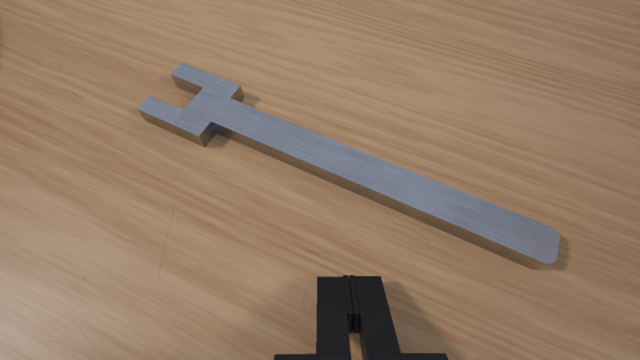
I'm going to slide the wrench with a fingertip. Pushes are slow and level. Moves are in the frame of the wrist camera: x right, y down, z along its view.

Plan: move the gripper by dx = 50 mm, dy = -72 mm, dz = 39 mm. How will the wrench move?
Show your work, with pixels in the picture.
The push goes from [348, 284] to [444, 114].
In the picture, it goes mostly up.
The center of mass is at [313, 153].
The push's line passes right of the center of mass.
Pushing up, right of the center of mass, turns it counterclockwise.
Answer: It slides, and turns counterclockwise by about 30° (seen from above).

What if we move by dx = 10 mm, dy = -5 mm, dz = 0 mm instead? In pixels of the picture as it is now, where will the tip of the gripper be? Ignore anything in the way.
[374, 271]

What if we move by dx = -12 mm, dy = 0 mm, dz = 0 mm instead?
[316, 284]
